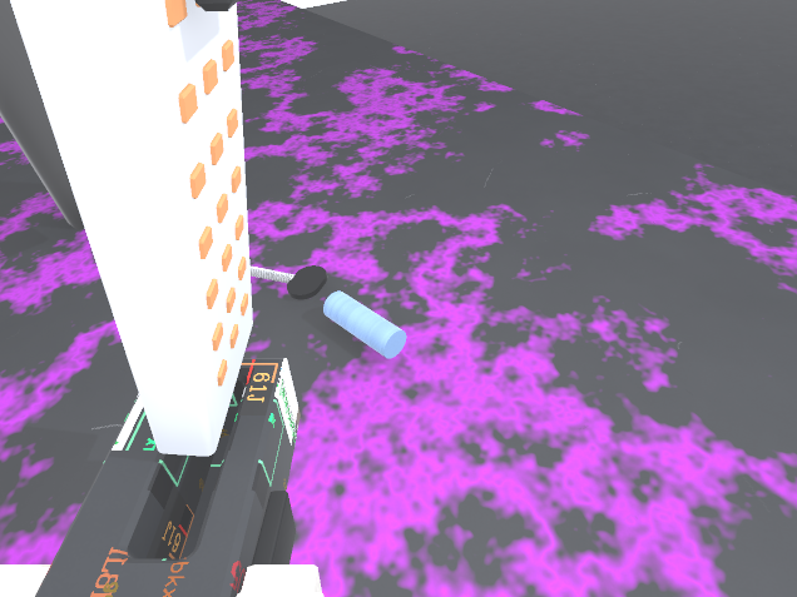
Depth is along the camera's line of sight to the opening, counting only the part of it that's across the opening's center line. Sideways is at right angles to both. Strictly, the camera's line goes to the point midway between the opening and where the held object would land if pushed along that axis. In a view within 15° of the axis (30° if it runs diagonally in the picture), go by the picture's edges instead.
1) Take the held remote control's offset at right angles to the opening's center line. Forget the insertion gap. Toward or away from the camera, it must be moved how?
Toward the camera

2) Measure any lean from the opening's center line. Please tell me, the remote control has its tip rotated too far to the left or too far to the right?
Too far to the left.

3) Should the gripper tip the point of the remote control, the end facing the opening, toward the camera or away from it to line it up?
Toward the camera

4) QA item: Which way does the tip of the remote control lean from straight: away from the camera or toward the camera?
The tip leans 7° away from the camera.

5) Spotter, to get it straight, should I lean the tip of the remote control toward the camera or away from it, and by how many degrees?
Toward the camera, 7°

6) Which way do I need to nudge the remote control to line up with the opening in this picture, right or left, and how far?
Left, 11.1 mm

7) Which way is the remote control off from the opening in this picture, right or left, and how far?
Right, 11.1 mm
